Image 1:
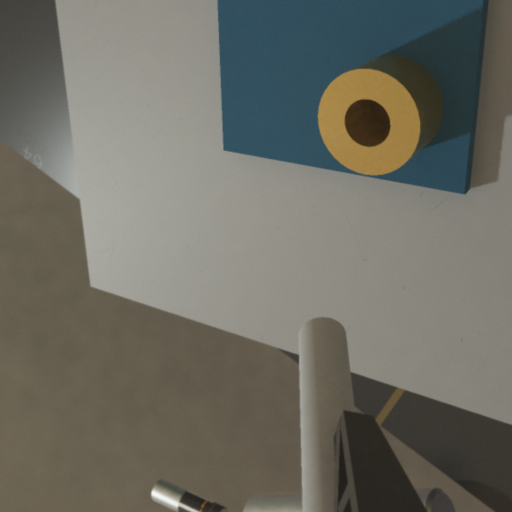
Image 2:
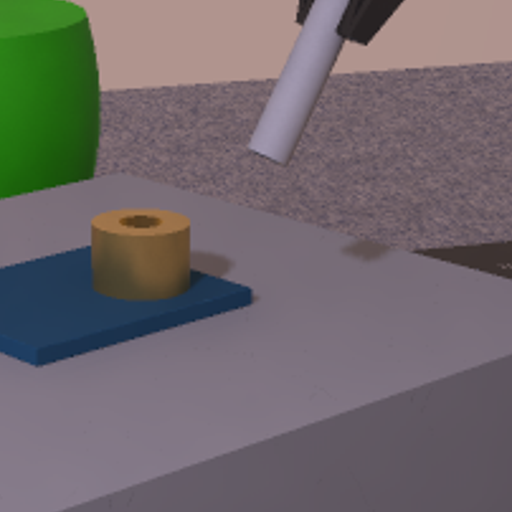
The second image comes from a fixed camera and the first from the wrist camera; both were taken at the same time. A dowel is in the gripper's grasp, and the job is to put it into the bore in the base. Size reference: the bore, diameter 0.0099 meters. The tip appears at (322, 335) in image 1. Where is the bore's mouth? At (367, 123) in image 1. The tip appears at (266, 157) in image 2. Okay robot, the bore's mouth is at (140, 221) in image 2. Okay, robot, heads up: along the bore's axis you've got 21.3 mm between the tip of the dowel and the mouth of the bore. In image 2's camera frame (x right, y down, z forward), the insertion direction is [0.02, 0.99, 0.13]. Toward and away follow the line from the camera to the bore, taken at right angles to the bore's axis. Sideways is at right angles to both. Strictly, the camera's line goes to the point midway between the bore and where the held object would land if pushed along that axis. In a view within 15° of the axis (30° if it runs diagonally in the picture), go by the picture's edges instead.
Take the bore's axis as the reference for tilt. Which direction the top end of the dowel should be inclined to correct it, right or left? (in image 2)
It should be inclined to the left.
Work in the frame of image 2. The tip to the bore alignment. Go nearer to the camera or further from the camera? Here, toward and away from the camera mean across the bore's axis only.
further
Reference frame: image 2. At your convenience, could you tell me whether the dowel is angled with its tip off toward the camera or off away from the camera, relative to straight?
Toward
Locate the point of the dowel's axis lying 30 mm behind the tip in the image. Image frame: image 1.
(331, 461)
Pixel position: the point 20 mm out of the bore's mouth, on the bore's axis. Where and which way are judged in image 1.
(323, 151)
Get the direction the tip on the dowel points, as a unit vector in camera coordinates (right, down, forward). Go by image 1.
[0.03, -0.47, 0.88]
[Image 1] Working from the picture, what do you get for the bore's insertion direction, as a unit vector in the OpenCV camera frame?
[0.51, -0.33, 0.80]
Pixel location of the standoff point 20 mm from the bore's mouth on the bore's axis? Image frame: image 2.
(140, 133)
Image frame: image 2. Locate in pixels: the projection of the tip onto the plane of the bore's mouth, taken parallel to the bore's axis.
(266, 256)
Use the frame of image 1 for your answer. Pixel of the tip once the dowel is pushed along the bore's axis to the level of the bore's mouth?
(365, 287)
